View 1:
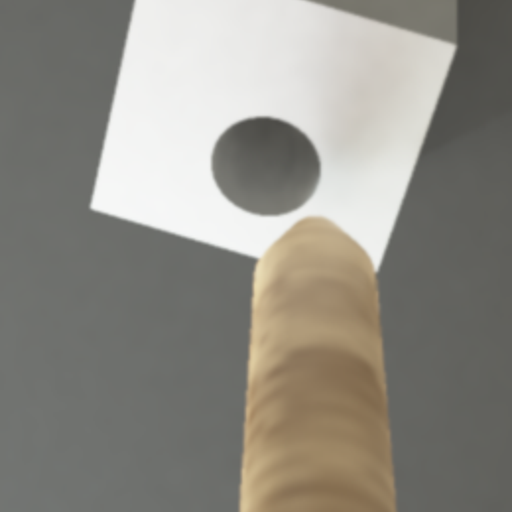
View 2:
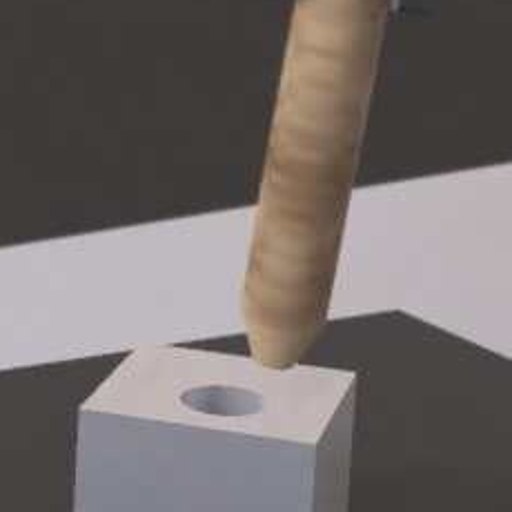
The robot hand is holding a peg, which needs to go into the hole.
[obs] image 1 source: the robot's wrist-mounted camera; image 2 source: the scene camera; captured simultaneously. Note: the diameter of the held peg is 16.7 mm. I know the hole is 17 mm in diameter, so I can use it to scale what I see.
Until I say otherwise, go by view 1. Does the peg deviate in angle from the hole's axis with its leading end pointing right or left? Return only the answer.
Left
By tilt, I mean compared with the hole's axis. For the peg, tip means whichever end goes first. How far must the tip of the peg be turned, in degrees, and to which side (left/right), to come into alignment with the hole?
7 degrees, right
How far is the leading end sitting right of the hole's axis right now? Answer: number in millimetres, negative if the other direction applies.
9.8
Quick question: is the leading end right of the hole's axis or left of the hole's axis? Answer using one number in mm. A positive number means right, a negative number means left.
9.8
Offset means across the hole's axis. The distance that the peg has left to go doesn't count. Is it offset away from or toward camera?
Away
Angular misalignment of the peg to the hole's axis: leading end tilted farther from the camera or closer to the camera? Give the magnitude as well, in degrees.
3° closer
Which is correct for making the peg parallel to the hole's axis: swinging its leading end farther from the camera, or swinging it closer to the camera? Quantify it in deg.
3° farther
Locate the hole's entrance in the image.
x=265, y=167
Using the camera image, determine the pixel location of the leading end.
x=315, y=238
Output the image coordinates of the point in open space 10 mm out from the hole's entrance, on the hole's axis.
x=255, y=198
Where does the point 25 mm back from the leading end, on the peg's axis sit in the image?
x=316, y=348
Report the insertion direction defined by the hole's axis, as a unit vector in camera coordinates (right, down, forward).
[0.12, -0.43, 0.89]
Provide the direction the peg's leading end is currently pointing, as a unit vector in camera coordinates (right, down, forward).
[0.01, -0.50, 0.86]
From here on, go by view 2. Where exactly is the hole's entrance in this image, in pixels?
x=224, y=400
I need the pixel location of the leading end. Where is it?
x=273, y=361
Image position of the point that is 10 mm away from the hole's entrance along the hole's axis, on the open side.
x=227, y=350
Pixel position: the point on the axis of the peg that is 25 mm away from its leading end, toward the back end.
x=297, y=237
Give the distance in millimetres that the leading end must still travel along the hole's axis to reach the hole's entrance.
10.3 mm
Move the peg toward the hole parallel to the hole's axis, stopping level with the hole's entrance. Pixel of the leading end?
x=270, y=413
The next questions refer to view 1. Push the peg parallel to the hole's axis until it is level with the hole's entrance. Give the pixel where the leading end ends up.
x=322, y=204
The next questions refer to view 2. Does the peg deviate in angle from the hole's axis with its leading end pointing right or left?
Left
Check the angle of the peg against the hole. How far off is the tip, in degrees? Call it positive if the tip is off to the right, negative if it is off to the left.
-7°
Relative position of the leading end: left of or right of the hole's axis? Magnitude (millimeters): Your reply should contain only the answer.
9.0 mm right
